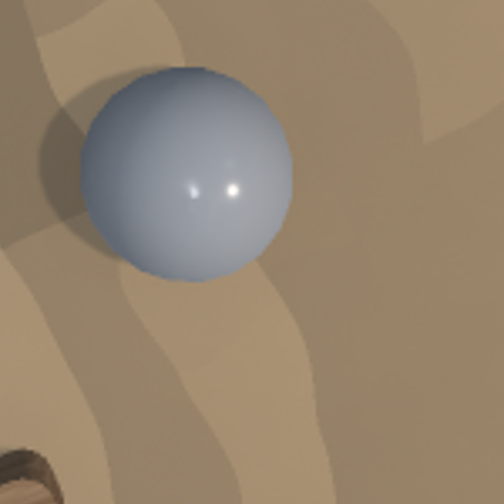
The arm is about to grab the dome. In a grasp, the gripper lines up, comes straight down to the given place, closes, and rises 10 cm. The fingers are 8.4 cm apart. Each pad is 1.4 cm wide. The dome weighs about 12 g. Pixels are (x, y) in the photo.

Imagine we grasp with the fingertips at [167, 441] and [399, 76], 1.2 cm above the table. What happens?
It slips out as the fingers close.
